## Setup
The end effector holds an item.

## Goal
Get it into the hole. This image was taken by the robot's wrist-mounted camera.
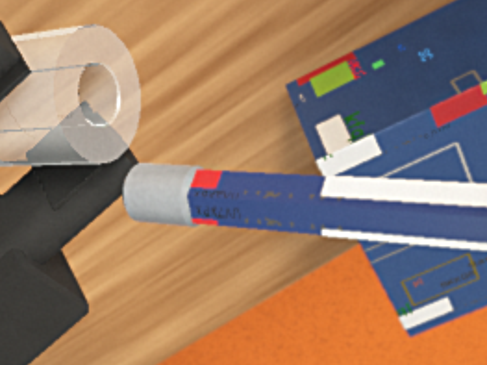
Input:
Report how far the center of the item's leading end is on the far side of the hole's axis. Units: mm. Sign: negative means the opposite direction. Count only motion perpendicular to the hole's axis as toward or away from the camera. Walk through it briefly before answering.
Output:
Leading end at (135, 192), hole at (99, 94)
Gap along the axis ≈ 10.7 mm
Pushed straight in, it lands at (80, 192)
Its miss has a component of 25.0 px toward the camera
Scale that way ≈ 4.04 px/mm
Offset = 25.0 / 4.04 = 6.2 mm
=> -6.2
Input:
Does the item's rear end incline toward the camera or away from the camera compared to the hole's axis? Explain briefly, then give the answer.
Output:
If it were straight, the item would be seen about 53° from end-on
It's seen about 56° from end-on
Its rear end leans 56 - 53 = 3° away from the camera, so its leading end points toward the camera
=> away
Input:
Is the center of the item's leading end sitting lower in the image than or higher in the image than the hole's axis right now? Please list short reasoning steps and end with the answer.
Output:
Leading end at (135, 192), hole at (99, 94)
Gap along the axis ≈ 10.7 mm
Pushed straight in, it lands at (80, 192)
Its miss has a component of 96.8 px down in the image
Scale that way ≈ 6.35 px/mm
Offset = 96.8 / 6.35 = 15.2 mm
=> lower
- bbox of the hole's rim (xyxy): [79, 62, 119, 125]
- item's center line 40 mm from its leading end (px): (400, 211)
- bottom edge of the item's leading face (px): (135, 214)
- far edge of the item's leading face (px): (147, 190)
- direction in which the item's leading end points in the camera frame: [-0.84, -0.07, 0.54]
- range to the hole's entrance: 14.2 cm
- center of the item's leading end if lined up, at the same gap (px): (154, 89)
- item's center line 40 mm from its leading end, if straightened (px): (396, 190)
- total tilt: 5°
